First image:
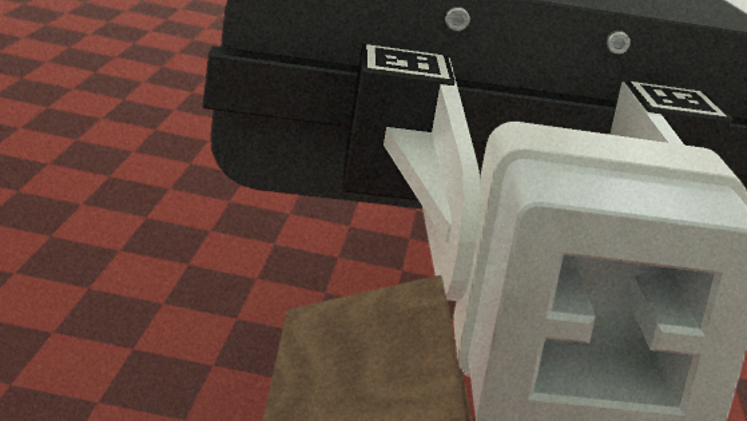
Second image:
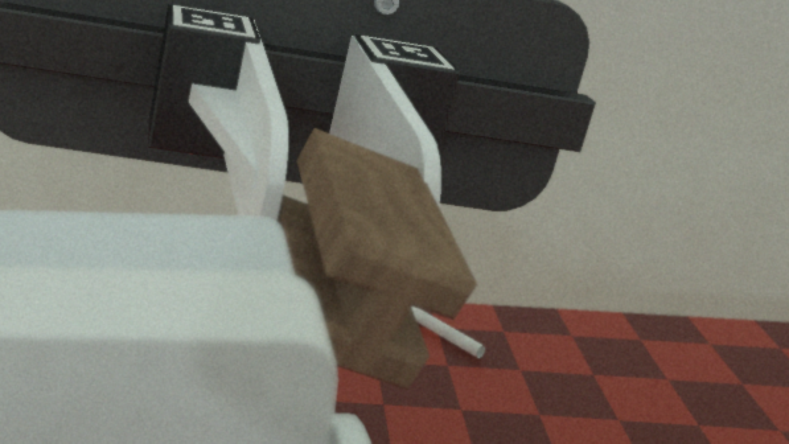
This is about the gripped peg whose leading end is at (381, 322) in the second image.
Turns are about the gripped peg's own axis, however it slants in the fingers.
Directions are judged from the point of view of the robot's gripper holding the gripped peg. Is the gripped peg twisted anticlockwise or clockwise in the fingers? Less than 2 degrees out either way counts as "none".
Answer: Anticlockwise
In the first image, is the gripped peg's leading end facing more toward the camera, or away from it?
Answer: Away
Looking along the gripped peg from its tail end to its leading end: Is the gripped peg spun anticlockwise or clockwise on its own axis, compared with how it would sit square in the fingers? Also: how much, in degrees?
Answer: Anticlockwise, 14 degrees
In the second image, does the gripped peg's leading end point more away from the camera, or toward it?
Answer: Toward
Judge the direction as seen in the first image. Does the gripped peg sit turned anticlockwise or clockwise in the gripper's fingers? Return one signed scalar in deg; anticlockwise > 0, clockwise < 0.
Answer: 14
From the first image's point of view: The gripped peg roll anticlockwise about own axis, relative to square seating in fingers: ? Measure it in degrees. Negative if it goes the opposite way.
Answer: 14
